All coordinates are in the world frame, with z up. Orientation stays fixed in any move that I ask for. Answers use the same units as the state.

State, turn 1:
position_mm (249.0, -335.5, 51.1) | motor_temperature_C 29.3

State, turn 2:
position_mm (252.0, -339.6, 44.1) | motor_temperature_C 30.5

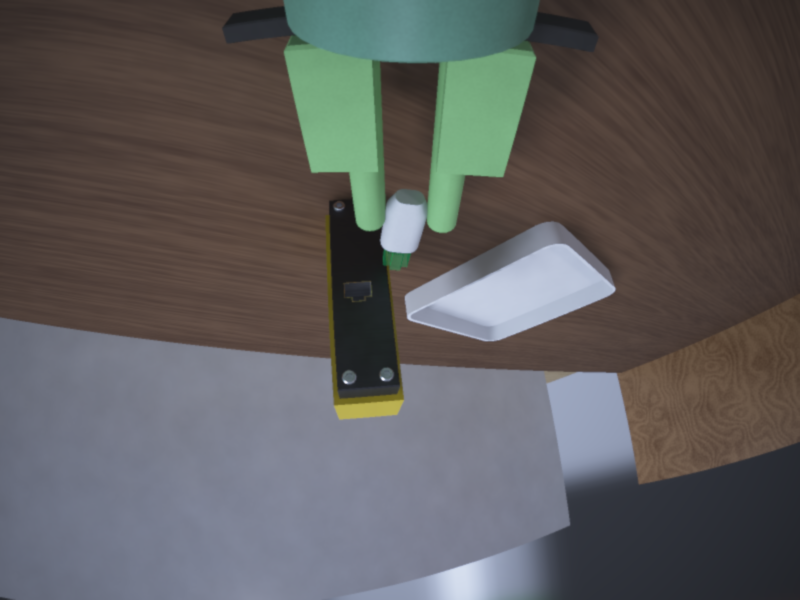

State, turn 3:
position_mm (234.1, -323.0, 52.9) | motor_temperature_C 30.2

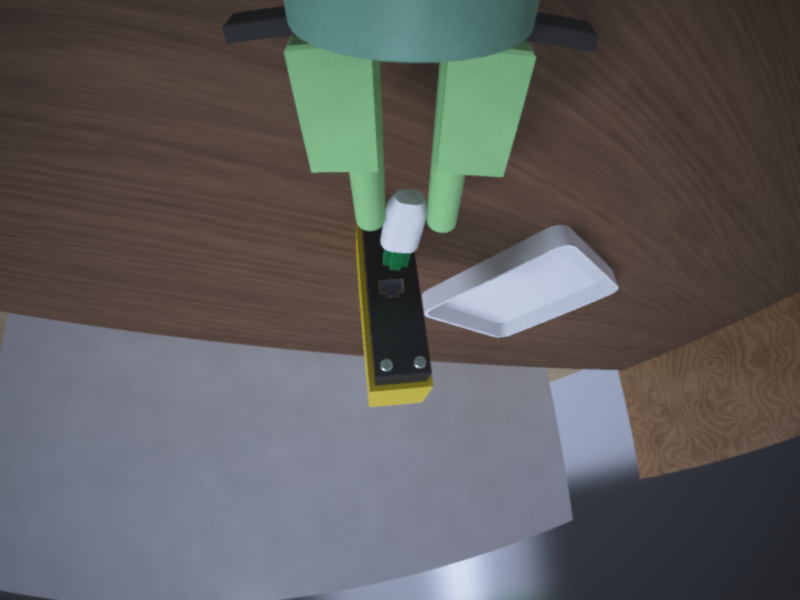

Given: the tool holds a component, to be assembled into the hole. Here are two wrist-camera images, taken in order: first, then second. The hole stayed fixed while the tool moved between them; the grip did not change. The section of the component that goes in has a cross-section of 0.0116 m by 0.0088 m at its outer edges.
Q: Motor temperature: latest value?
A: 30.2 C

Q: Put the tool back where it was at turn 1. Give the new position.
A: (249.0, -335.5, 51.1)
